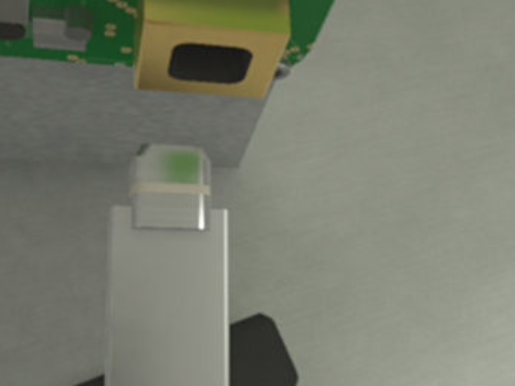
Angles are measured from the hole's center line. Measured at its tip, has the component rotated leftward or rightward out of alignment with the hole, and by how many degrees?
Rightward, 1.8°
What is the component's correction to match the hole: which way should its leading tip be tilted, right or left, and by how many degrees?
Left, 1.8 degrees
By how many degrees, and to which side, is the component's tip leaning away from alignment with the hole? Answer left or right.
1.8 degrees, right
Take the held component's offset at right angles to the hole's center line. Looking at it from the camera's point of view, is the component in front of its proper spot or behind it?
front
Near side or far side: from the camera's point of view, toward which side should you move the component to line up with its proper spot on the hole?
Far side
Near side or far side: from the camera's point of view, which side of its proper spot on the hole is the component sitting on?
Near side
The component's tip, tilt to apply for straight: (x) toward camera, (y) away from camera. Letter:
y
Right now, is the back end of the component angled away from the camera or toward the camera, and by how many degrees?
Away from the camera, 9.2 degrees
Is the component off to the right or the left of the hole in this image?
The left
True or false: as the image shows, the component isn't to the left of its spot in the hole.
False
